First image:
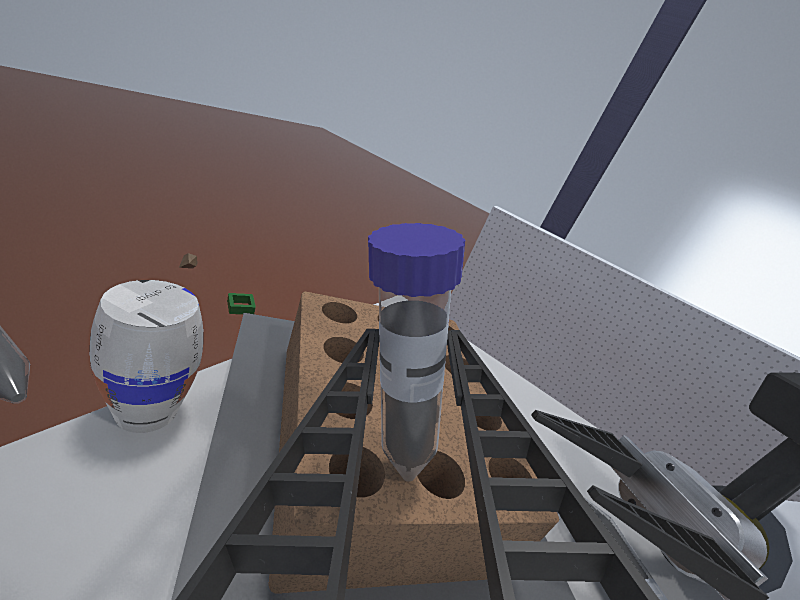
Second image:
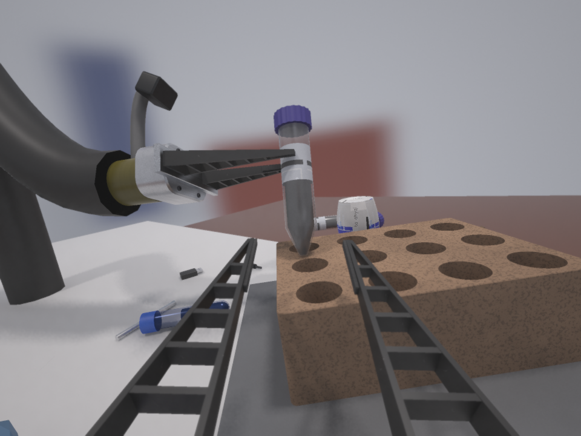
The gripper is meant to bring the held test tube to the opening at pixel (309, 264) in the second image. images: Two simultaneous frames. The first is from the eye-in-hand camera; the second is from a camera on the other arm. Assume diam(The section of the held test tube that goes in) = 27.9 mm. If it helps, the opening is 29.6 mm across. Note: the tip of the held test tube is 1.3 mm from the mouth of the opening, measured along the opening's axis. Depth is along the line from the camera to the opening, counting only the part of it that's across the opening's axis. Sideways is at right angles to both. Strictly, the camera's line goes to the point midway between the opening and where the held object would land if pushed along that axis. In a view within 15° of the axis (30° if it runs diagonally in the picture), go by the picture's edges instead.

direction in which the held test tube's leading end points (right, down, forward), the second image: [0.08, 0.99, -0.13]
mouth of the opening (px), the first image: (440, 473)
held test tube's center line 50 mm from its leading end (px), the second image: (298, 199)
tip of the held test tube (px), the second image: (303, 255)
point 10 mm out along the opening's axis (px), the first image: (447, 461)
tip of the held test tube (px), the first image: (408, 475)
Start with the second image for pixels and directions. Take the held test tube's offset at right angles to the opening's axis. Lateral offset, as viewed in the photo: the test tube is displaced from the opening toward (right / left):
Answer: Left
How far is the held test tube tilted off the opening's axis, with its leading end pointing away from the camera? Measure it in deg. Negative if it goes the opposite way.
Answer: -18.9
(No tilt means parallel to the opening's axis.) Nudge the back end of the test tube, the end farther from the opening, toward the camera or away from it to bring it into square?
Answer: Toward the camera
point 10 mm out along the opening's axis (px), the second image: (308, 252)
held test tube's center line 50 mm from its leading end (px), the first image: (411, 404)
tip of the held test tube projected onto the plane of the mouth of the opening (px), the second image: (303, 257)
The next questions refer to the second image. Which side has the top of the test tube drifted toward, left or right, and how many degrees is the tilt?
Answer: Right, 2.7°
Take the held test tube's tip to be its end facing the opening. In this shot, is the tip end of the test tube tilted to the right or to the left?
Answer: It's tilted to the left.
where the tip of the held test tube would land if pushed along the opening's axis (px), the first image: (407, 477)
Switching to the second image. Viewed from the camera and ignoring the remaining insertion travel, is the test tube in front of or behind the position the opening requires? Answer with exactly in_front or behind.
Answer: behind
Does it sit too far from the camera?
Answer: Yes.
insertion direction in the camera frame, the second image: [0.13, 0.97, 0.20]
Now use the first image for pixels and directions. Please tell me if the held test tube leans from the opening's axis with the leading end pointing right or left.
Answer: right
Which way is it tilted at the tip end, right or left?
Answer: right
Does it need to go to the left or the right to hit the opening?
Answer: right
